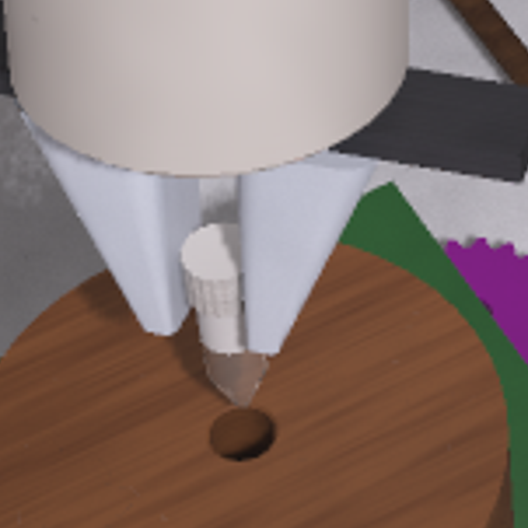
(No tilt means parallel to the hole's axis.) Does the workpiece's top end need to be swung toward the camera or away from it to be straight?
The top end needs to be swung toward the camera.
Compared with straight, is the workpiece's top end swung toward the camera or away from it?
The top end is swung away from the camera.
